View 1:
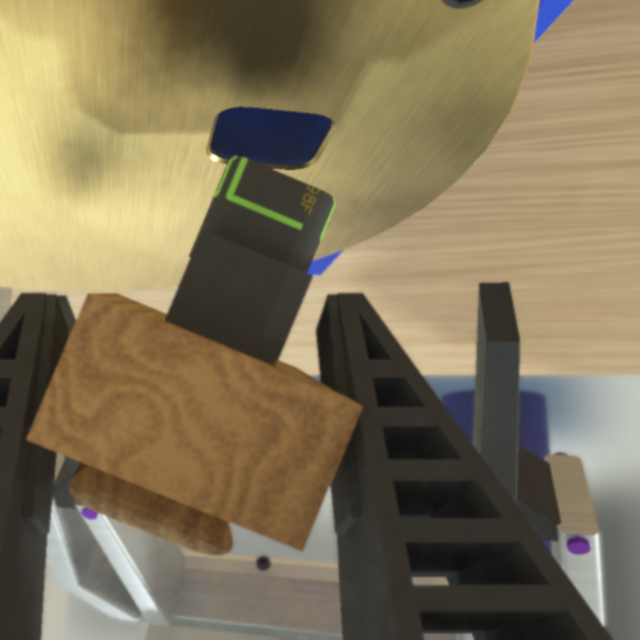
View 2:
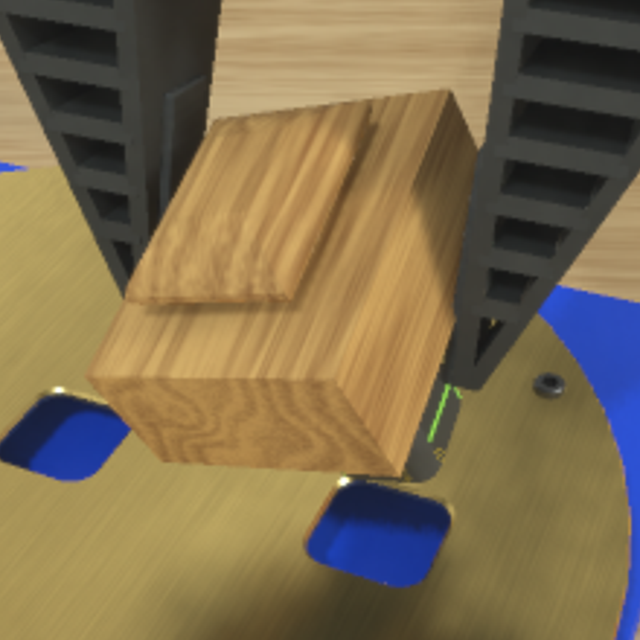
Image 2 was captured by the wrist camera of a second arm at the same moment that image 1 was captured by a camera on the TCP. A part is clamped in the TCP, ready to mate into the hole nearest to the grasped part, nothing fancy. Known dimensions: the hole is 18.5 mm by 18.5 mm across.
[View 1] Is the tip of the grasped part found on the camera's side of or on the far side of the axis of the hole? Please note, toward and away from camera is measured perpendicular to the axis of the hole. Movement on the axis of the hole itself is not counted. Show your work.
View 1: tip at x=278, y=183, hole at x=268, y=140
View 2: tip at x=401, y=436, hole at x=379, y=528
Let g be the gap along the axis, d the offset away from view 1's camera, and s the offset to the right in view 1
s ≈ 1.7 mm
In view 1 it looks 6.3 mm out along the axis: 0.88 g + 0.48 d = 6.3
In view 2 it looks 13.6 mm out along the axis: 0.69 g - 0.72 d - 0.11 s = 13.6
Solving: g = 11.6 mm, d = -8.1 mm
Final answer: camera's side
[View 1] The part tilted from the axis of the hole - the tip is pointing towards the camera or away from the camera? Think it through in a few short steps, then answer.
If it were straight, the part would be seen about 65° from end-on
It's seen about 79° from end-on
Its tail end leans 79 - 65 = 14° away from the camera, so its tip points towards the camera
Final answer: towards
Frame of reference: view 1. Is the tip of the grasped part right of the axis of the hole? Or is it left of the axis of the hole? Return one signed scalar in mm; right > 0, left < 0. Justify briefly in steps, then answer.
Tip at x=278, y=183, hole at x=268, y=140
Gap along the axis ≈ 11.6 mm
Pushed straight in, it lands at x=279, y=115
Its miss has a component of 10.9 px right
Scale that way ≈ 6.24 px/mm
Offset = 10.9 / 6.24 = 1.7 mm
Final answer: 1.7
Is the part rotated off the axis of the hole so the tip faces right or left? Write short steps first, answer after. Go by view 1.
Tip at x=278, y=183
50 mm back along its center line: x=151, y=489
If it were straight, that would be at x=272, y=531
The difference has a component of 127.6 px left
At about 7.07 px/mm, that's 127.6 / 7.07 = 18.0 mm
Its tail end leans asin(18.0 / 50) = 21° that way, so its tip points right
Final answer: right
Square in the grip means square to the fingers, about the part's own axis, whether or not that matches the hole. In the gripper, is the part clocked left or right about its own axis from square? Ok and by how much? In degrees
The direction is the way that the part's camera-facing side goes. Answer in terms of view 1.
right, 2 degrees
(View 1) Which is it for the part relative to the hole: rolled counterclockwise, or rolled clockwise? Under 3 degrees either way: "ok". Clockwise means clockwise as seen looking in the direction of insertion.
ok
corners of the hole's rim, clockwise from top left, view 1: x=221, y=106, x=339, y=118, x=308, y=170, x=206, y=160
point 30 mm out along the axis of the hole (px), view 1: x=264, y=314
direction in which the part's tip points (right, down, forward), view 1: [0.38, -0.92, 0.01]
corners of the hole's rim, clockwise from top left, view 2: x=346, y=471, x=459, y=504, x=416, y=590, x=297, y=553
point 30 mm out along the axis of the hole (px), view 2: x=382, y=372
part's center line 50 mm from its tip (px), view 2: x=246, y=197
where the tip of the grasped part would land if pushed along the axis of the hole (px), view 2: x=399, y=491
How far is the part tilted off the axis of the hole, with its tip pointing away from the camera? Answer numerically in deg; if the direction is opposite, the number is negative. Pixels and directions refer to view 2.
10
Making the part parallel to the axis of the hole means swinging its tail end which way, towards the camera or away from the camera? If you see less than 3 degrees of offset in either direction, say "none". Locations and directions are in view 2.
away
